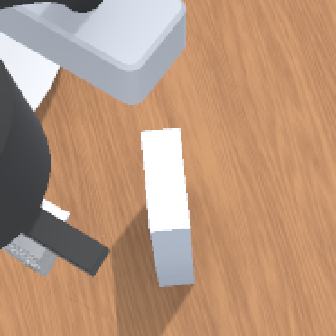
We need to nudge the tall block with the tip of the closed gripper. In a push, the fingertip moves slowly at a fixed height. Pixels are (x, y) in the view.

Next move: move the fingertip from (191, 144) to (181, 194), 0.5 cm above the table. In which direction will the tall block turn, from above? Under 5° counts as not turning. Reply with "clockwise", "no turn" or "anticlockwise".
no turn
